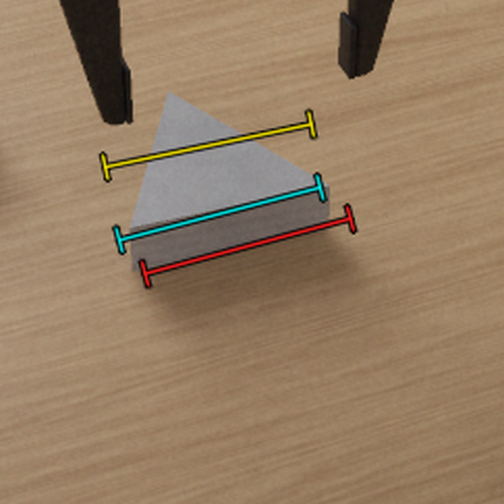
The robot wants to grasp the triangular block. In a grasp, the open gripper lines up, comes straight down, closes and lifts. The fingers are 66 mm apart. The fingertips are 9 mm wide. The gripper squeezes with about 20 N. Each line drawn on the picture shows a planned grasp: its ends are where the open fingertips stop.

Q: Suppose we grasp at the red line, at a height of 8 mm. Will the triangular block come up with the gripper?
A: No.
